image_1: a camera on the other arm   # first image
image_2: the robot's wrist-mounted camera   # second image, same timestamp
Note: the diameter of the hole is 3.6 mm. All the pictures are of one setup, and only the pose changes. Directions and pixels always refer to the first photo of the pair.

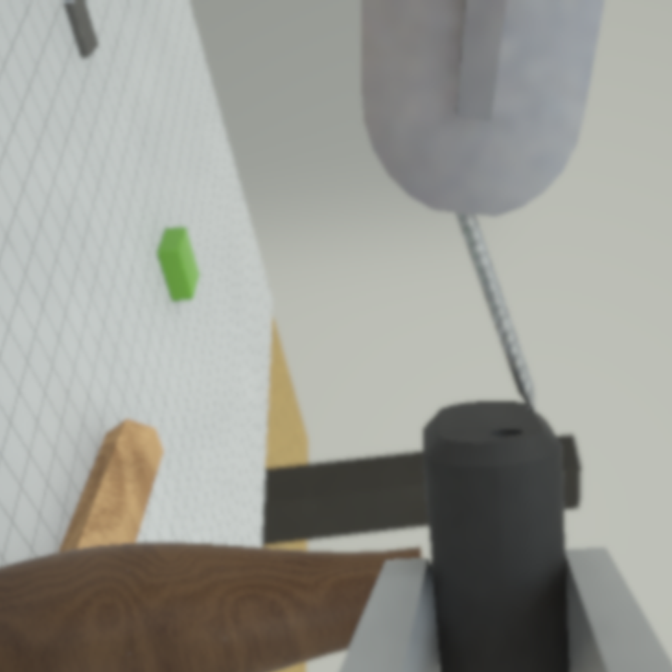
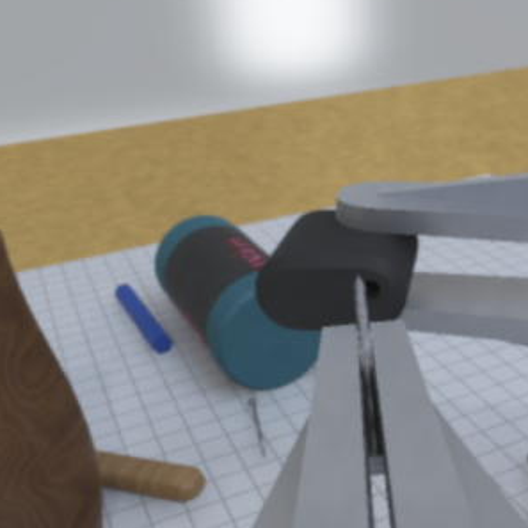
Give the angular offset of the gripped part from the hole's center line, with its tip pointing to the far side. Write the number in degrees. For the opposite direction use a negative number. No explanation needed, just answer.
12.5
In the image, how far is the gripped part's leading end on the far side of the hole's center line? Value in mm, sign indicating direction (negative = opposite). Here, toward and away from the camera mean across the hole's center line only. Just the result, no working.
1.9

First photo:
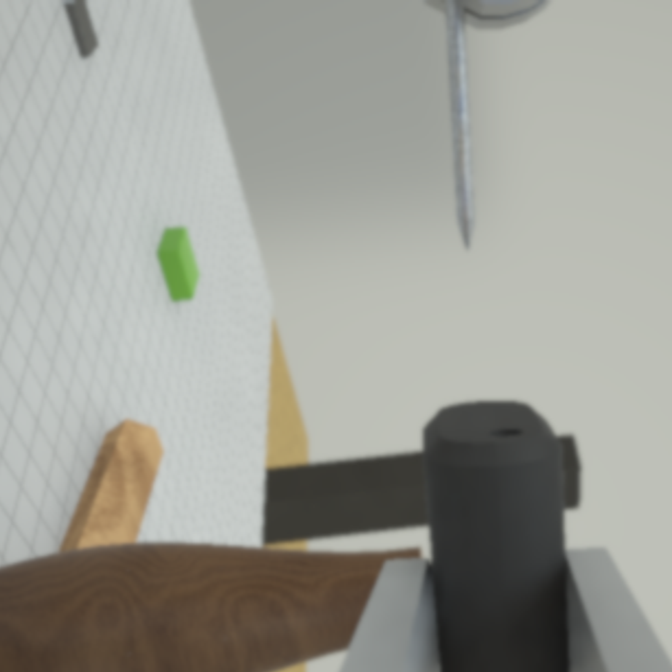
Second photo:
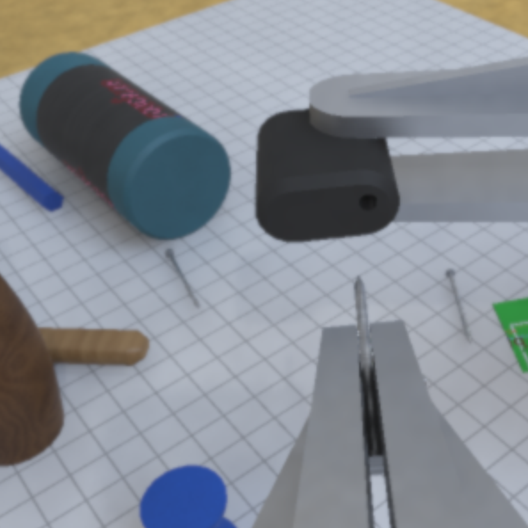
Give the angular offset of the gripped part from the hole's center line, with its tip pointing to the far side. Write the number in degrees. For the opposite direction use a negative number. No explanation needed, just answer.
-1.5
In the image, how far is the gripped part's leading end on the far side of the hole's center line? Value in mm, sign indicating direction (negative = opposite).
3.5

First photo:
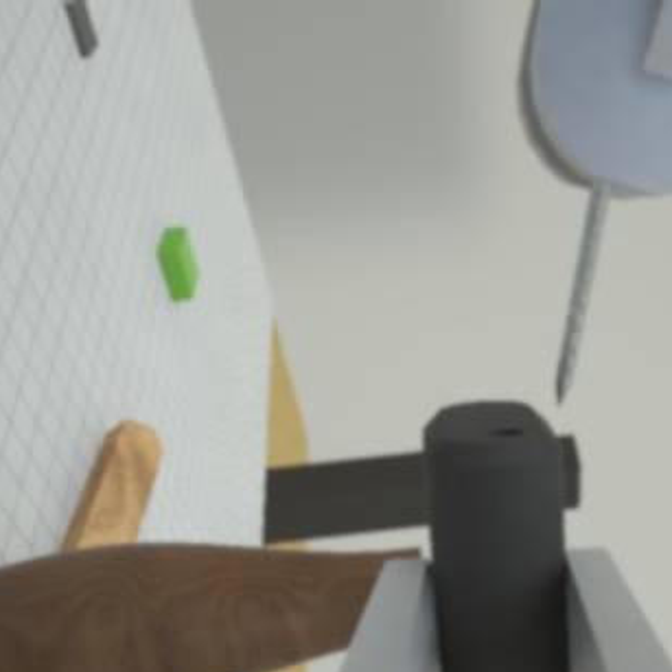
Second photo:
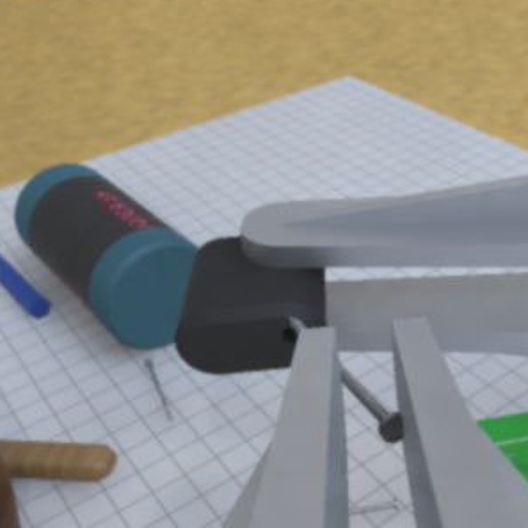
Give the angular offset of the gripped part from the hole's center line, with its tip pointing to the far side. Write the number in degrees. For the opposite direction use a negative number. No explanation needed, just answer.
21.6
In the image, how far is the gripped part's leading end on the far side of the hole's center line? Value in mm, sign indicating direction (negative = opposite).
0.2

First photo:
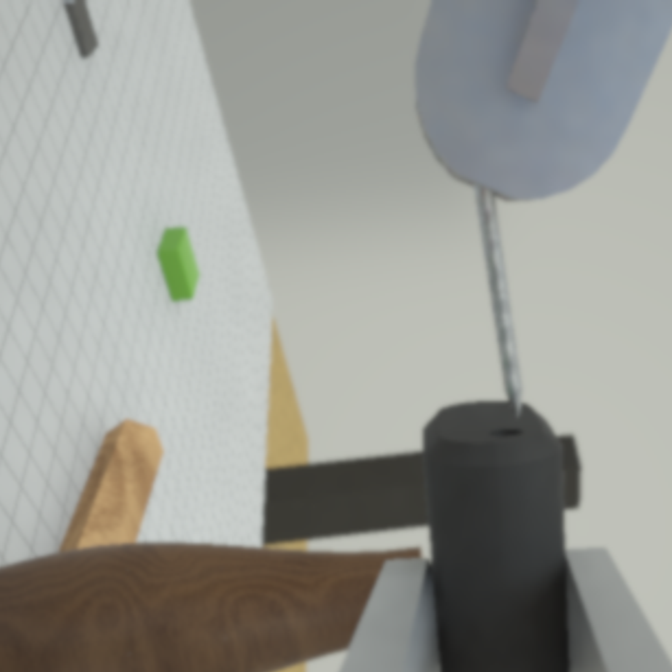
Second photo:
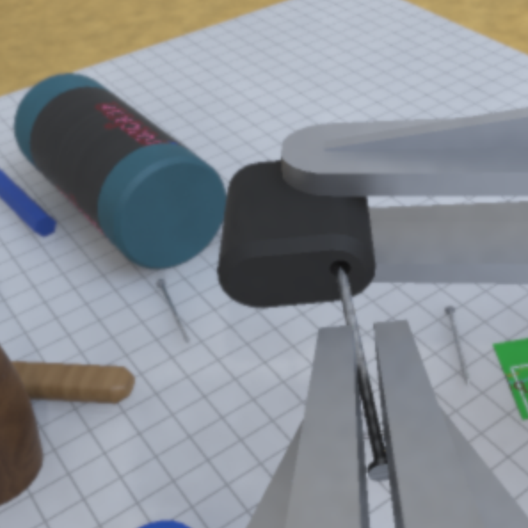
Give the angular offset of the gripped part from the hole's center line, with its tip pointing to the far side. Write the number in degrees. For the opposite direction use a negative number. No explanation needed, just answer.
5.7
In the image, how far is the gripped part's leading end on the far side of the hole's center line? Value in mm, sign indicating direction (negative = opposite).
0.1

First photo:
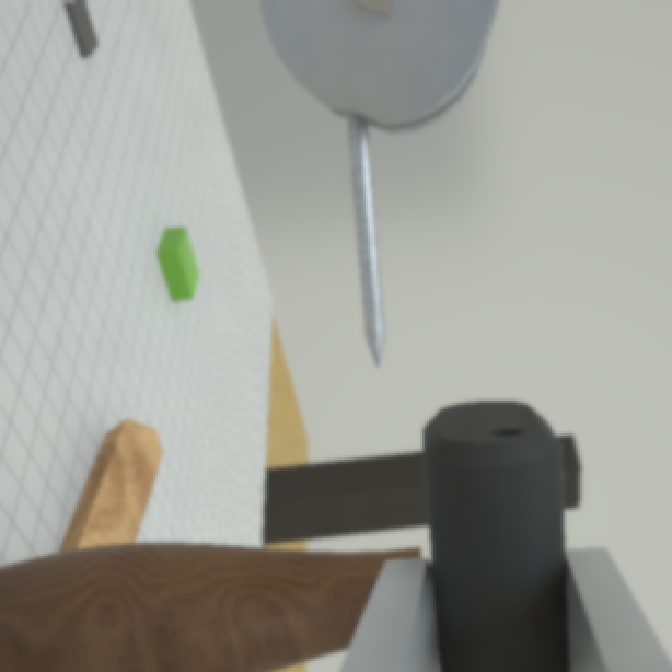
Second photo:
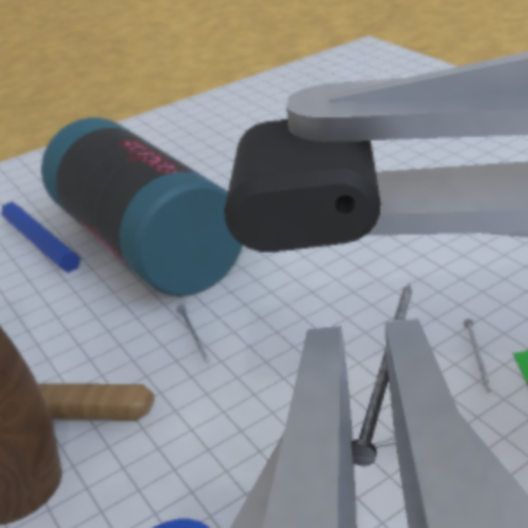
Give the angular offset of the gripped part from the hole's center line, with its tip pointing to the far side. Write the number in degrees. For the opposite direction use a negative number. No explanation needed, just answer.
-14.9
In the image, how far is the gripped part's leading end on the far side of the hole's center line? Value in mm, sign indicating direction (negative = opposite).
-9.5

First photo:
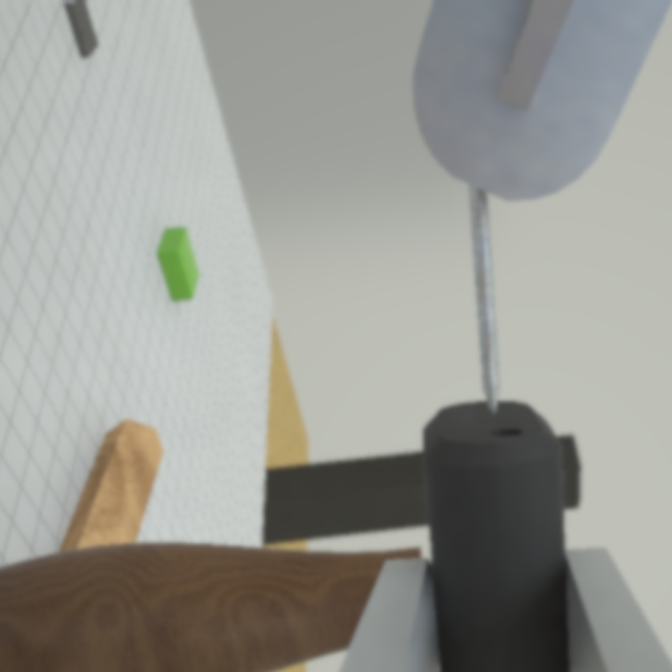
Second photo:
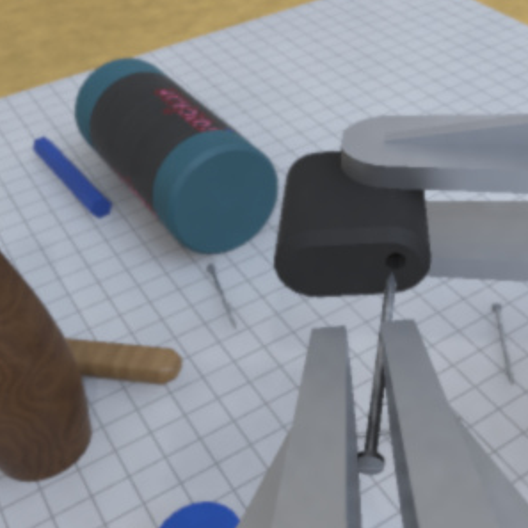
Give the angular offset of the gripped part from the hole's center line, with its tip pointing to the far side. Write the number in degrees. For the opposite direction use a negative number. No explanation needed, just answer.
-5.6
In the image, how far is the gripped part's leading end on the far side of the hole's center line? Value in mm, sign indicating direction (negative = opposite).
0.7
